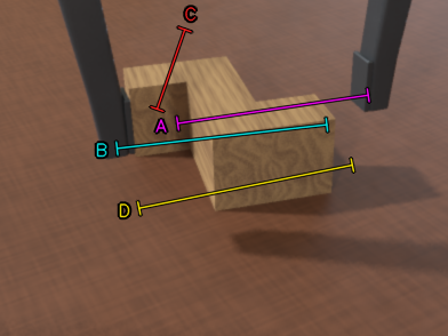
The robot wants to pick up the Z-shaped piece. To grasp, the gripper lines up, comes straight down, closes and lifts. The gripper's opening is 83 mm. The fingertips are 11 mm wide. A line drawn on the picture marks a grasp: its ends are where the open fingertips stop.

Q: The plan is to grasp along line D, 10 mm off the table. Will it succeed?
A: No
